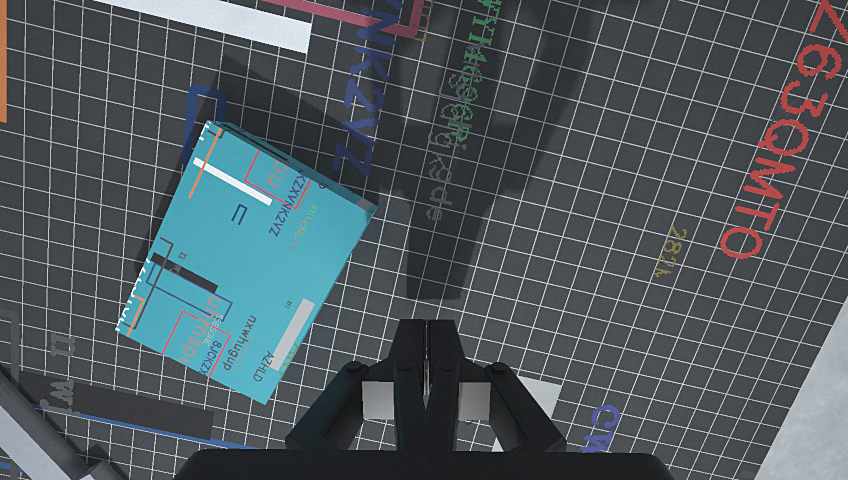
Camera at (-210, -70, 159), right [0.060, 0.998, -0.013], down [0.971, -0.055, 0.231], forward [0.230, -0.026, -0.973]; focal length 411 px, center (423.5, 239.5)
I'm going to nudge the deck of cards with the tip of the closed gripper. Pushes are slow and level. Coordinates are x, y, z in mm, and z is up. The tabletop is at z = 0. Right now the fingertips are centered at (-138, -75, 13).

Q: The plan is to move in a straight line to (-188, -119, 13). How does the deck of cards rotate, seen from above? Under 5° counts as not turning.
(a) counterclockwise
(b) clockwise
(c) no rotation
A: a

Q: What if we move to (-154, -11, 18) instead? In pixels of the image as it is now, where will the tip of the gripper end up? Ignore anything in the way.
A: (599, 289)
